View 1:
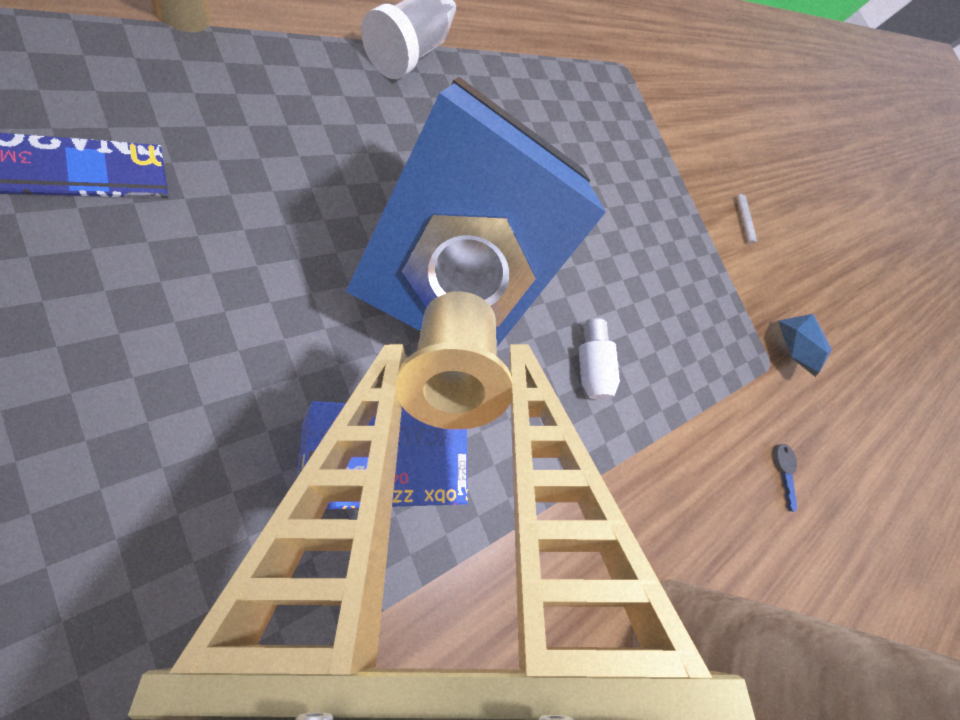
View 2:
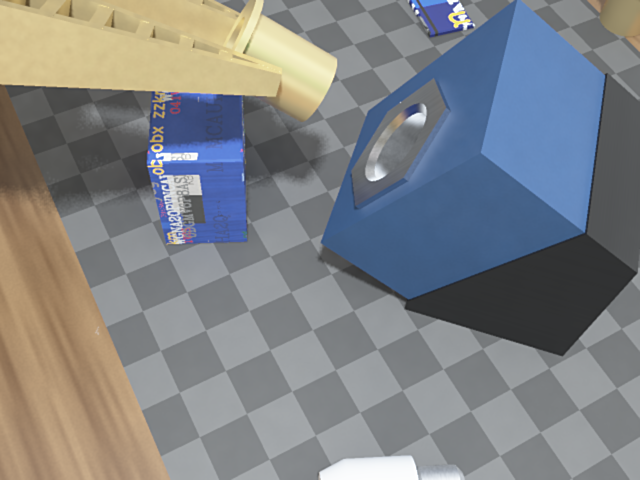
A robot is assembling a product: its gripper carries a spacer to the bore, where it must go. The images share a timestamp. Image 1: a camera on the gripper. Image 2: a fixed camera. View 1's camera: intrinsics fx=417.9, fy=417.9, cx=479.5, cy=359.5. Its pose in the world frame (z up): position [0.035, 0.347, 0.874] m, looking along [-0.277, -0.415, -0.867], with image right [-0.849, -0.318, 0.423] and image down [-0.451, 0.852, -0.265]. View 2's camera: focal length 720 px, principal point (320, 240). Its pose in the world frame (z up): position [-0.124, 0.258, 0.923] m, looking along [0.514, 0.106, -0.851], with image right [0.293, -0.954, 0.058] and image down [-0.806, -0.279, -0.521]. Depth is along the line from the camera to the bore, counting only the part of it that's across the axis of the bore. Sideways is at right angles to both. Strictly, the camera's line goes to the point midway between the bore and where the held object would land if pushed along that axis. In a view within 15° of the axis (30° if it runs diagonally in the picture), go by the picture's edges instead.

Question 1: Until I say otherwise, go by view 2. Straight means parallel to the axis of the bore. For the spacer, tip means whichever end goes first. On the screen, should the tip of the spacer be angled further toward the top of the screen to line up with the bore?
No
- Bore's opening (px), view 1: (468, 275)
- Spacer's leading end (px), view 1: (459, 322)
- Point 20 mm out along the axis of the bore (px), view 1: (463, 305)
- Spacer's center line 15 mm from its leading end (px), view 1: (456, 358)
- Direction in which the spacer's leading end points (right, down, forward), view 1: [0.01, -0.68, 0.74]
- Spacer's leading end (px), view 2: (317, 89)
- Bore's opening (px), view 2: (394, 141)
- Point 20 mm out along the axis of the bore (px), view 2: (341, 102)
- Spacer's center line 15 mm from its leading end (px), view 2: (270, 63)
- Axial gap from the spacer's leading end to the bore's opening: 28 mm
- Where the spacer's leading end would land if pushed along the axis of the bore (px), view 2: (392, 144)
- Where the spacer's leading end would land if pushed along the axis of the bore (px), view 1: (467, 278)
